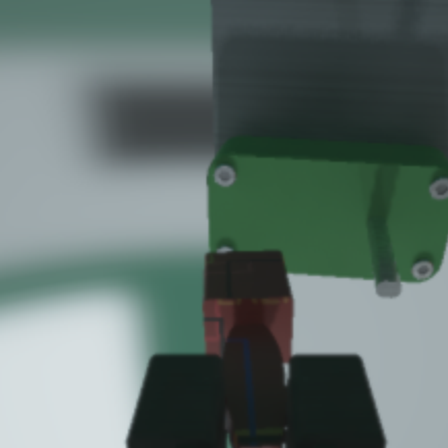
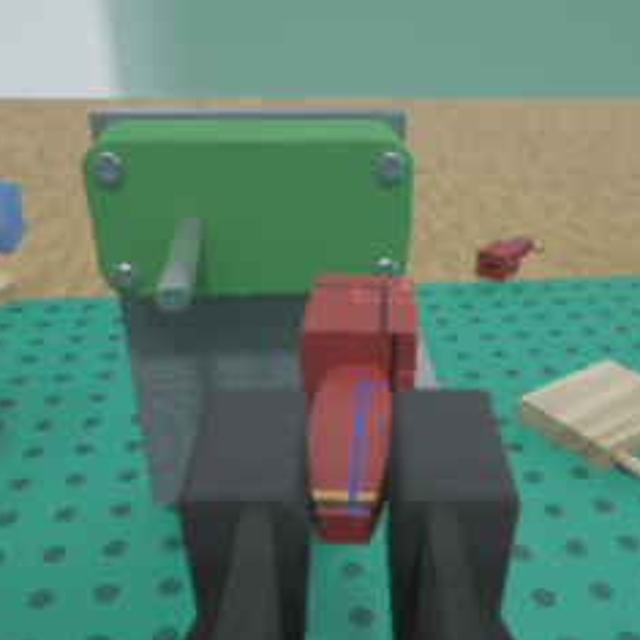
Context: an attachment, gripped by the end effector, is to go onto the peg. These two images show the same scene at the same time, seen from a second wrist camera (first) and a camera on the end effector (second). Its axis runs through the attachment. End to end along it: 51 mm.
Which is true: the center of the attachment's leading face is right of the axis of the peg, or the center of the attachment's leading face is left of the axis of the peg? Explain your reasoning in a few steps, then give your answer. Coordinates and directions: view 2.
Leading end at (363, 315), peg at (172, 300)
Gap along the axis ≈ 4.6 mm
Pushed straight on, it lands at (360, 304)
Its miss has a component of 187.2 px right
Scale that way ≈ 5.93 px/mm
Offset = 187.2 / 5.93 = 31.6 mm
Answer: right

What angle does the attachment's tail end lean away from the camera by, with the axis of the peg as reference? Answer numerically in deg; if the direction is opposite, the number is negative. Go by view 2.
0

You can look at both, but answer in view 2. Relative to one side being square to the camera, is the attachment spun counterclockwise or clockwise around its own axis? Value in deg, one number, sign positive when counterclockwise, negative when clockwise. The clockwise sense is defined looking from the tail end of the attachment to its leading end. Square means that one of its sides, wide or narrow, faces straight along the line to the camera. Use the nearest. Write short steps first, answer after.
Across its leading end, its midline runs from (314, 314) to (413, 316)
Square to the camera, that would run from (315, 310) to (412, 320)
So it's rolled about 4° counterclockwise
Answer: 4

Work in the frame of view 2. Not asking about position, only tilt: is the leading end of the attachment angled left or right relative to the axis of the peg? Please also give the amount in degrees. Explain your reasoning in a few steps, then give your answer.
Leading end at (363, 315)
50 mm back along its center line: (343, 521)
If it were straight, that would be at (425, 520)
The difference has a component of 80.7 px left
At about 9.27 px/mm, that's 80.7 / 9.27 = 8.7 mm
Its tail end leans asin(8.7 / 50) = 10° that way, so its leading end points right
Answer: right, 10°

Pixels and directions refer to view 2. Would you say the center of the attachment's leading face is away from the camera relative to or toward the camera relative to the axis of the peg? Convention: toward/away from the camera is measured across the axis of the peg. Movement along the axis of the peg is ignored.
away

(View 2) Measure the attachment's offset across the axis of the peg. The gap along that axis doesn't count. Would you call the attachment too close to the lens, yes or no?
No

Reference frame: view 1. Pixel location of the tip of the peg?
(388, 289)

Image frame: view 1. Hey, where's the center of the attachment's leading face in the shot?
(244, 282)

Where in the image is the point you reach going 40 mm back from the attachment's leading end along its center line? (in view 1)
(255, 404)

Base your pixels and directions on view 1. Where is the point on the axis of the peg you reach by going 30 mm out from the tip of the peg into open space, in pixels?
(404, 372)

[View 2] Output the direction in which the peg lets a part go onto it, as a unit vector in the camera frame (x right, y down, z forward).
[-0.11, -0.53, 0.84]

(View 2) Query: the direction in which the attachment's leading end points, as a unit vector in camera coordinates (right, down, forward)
[0.06, -0.53, 0.84]

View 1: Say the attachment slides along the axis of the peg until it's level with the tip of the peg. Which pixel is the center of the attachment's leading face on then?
(246, 272)

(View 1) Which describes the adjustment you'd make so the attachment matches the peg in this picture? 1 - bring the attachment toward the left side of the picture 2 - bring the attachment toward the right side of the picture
2

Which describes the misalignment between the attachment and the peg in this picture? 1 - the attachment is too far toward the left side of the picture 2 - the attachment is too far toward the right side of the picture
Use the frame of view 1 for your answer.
1
